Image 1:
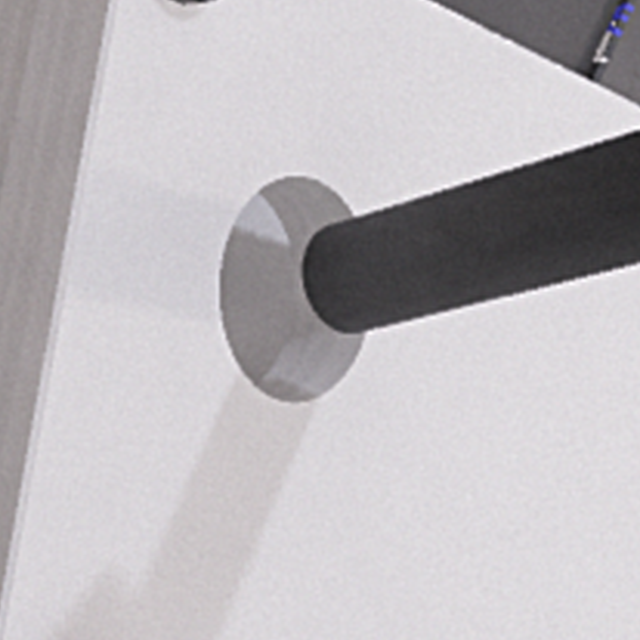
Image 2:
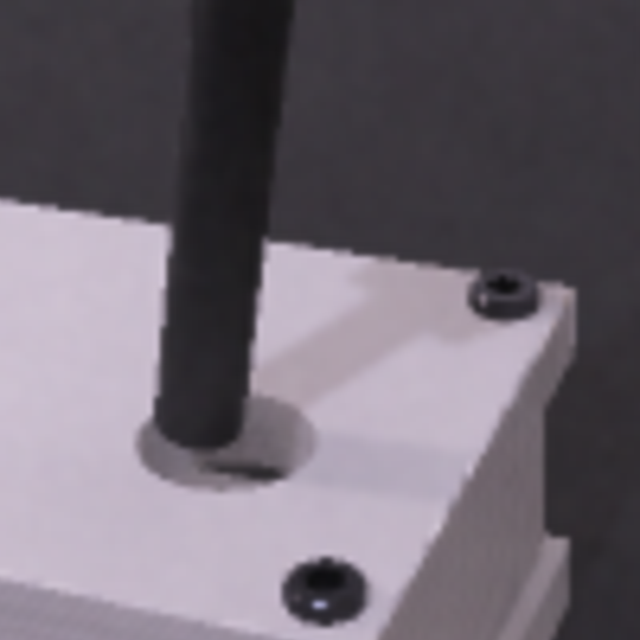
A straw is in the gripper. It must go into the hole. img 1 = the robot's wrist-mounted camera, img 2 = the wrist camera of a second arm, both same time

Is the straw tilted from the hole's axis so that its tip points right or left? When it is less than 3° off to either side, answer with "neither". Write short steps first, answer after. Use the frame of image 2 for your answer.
Tip at [199, 418]
30 mm back along its center line: [226, 156]
If it were straight, that would be at [182, 117]
The difference has a component of 42.0 px right
At about 11.99 px/mm, that's 42.0 / 11.99 = 3.5 mm
Its back end leans asin(3.5 / 30) = 7° that way, so its tip points left
Final answer: Left
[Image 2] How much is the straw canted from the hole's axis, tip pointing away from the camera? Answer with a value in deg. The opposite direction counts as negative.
12
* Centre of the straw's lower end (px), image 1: [346, 278]
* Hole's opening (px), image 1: [298, 288]
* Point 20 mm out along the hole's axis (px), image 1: [520, 290]
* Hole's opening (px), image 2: [226, 440]
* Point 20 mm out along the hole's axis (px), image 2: [216, 245]
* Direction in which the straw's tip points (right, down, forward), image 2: [-0.04, 0.77, 0.63]
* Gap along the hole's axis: 2.6 mm
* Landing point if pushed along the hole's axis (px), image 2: [200, 443]
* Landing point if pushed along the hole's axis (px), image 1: [319, 278]
